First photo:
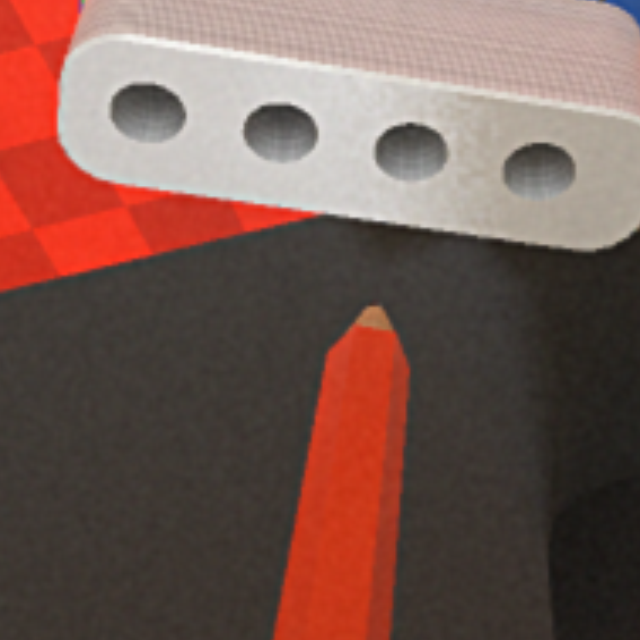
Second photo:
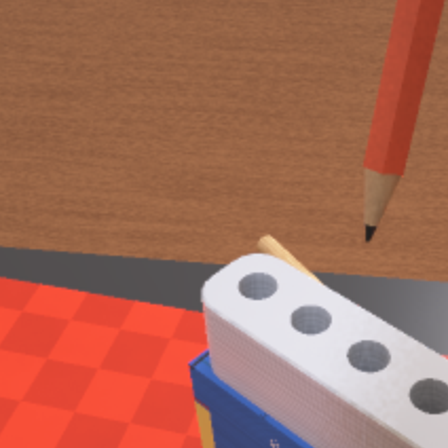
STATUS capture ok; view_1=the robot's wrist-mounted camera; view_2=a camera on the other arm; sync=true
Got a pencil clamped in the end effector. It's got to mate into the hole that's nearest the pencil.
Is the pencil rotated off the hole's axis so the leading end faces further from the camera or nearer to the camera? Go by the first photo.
Further

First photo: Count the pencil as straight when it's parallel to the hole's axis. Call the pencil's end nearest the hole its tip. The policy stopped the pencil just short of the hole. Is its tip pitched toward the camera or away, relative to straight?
Its tip is pitched away from the camera.

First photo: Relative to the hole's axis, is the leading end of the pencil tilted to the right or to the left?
Right

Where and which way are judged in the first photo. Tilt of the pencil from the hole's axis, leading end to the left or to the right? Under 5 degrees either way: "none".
none

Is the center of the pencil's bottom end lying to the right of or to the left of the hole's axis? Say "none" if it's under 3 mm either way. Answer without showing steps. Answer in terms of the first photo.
Left

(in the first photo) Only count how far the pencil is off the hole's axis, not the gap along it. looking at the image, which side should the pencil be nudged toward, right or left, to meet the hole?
right
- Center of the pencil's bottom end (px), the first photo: (376, 303)
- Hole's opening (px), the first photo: (411, 152)
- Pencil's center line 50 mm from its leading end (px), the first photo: (348, 514)
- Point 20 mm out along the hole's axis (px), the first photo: (409, 244)
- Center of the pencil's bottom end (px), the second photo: (367, 241)
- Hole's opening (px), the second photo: (368, 356)
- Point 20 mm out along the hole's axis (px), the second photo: (375, 298)
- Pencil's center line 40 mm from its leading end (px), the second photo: (410, 48)
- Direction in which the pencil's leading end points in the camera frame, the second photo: [-0.15, 0.84, 0.52]
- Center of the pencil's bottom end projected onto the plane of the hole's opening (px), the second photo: (358, 344)
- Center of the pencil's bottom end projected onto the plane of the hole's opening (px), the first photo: (382, 141)
